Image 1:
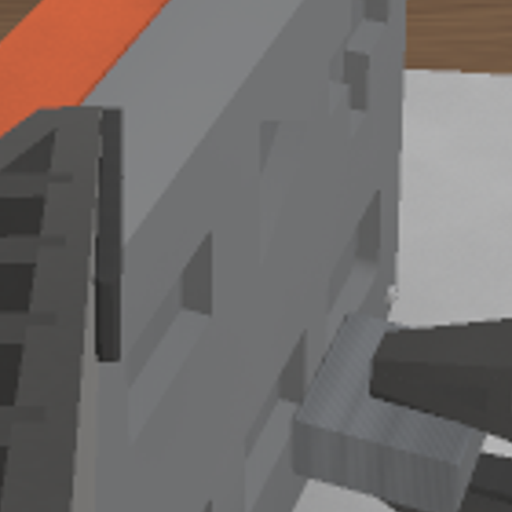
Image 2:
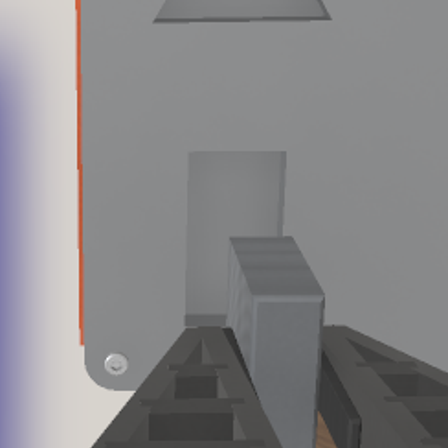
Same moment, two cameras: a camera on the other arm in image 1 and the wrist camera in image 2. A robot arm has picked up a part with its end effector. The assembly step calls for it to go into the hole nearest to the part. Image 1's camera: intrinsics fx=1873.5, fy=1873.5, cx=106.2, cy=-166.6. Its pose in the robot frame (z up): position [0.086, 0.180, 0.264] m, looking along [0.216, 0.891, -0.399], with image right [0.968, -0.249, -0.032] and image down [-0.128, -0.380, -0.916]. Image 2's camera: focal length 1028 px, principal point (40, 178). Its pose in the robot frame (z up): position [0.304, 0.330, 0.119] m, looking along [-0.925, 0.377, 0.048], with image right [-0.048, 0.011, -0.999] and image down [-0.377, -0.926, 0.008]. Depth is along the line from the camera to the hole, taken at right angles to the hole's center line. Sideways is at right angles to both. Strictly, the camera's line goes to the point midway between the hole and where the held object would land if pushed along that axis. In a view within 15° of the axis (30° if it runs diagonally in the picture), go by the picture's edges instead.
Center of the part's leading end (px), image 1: (318, 388)
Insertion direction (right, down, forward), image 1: [-0.91, -0.14, 0.39]
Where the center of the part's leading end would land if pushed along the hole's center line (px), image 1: (164, 347)
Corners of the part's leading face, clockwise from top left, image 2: (232, 239), (286, 239), (279, 382), (227, 382)
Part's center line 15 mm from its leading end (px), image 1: (427, 418)
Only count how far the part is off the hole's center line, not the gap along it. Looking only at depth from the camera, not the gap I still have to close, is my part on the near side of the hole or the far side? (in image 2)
It's on the far side.
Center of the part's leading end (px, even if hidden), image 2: (256, 312)
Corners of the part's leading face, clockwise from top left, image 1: (344, 316), (343, 360), (290, 465), (291, 419)
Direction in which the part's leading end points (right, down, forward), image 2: [0.04, -0.29, 0.96]
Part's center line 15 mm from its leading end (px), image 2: (274, 359)
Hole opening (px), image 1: (171, 334)
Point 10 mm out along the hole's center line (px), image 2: (243, 263)
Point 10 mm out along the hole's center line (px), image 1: (238, 352)
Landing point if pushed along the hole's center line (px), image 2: (235, 256)
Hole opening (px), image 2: (234, 240)
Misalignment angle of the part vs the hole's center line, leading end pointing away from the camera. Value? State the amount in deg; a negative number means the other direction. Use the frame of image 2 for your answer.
0.0
